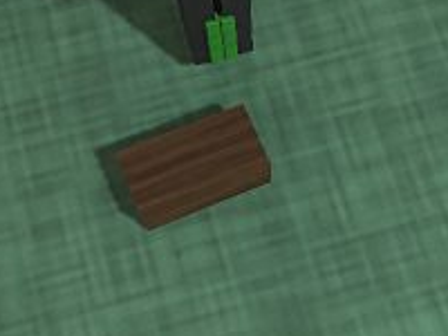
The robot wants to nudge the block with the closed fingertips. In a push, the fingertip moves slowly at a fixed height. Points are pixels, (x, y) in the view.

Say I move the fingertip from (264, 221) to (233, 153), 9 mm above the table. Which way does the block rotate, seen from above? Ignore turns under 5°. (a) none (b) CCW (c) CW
b
